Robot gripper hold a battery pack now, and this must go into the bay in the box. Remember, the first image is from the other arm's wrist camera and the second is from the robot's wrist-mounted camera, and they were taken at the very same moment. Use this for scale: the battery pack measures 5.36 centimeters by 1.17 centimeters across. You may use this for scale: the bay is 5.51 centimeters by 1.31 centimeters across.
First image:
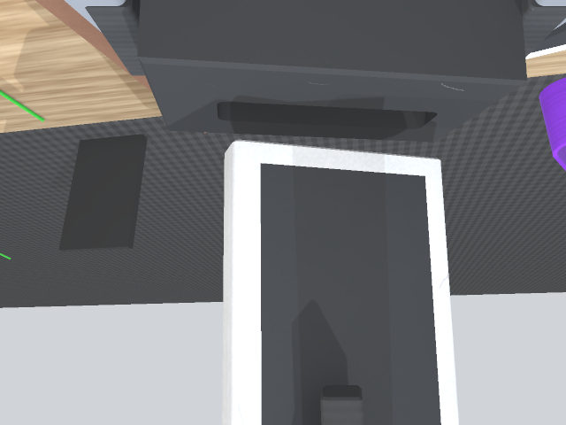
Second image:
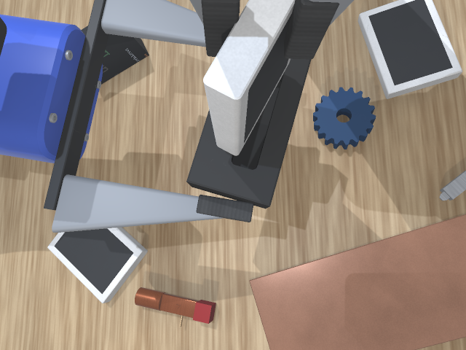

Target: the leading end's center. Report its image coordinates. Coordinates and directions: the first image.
[336, 155]

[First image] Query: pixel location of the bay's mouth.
[326, 116]

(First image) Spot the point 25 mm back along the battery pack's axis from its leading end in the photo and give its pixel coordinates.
[339, 258]

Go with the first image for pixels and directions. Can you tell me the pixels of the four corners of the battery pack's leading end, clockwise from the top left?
[235, 139], [440, 158], [415, 168], [225, 153]

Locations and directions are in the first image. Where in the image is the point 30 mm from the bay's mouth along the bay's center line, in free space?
[327, 233]

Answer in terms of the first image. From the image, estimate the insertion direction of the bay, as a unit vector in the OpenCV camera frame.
[0.01, -0.99, 0.14]

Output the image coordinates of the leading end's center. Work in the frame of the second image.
[253, 102]

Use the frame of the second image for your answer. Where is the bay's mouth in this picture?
[258, 114]

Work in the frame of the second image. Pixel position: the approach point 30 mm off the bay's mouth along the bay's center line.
[264, 93]

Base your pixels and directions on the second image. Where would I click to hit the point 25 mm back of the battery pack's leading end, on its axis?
[256, 80]

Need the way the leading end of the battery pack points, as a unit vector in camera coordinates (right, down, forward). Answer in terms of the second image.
[0.01, 0.16, 0.99]

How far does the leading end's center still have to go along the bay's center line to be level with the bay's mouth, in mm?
11 mm

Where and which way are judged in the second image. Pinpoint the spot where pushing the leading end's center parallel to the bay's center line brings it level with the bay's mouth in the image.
[252, 109]

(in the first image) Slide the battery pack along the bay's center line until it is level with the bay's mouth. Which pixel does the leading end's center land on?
[335, 111]

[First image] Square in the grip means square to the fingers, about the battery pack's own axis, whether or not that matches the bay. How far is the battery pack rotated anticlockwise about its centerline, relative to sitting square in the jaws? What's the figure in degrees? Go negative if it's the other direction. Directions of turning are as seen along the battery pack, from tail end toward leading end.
-27.3

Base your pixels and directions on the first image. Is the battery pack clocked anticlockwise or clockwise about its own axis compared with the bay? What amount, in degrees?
12.0 degrees clockwise

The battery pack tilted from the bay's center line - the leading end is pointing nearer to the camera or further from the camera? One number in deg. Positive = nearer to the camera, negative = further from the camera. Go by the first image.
-0.9

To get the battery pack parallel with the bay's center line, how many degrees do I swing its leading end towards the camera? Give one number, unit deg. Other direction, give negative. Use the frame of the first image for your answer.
0.9

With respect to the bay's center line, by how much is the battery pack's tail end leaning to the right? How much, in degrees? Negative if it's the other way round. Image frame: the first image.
1.1

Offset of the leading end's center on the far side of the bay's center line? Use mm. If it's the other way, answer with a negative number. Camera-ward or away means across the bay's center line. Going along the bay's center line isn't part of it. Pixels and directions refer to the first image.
-3

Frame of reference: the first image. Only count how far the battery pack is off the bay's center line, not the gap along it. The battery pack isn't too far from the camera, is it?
No, it isn't.

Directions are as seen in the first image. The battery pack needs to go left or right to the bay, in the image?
Left

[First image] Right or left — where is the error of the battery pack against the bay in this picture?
Right
